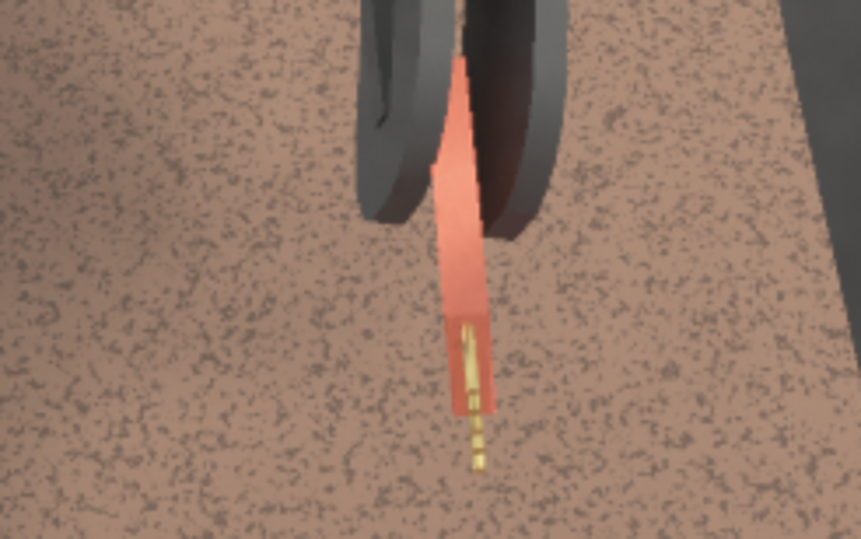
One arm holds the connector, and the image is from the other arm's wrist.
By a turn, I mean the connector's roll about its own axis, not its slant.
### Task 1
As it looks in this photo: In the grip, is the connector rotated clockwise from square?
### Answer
No
